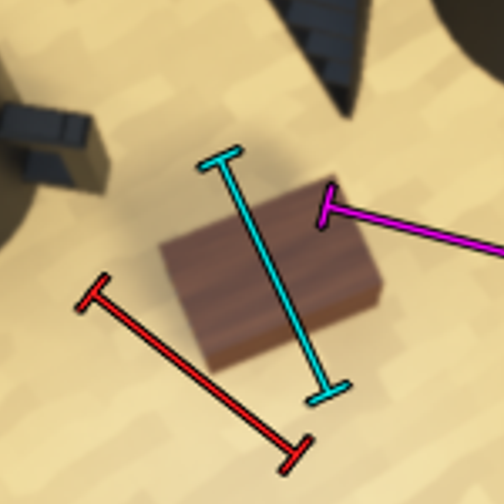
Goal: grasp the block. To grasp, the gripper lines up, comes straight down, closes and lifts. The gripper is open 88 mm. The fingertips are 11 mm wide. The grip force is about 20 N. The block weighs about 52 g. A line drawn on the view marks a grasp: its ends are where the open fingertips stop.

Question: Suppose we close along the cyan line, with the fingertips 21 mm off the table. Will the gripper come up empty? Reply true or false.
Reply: false
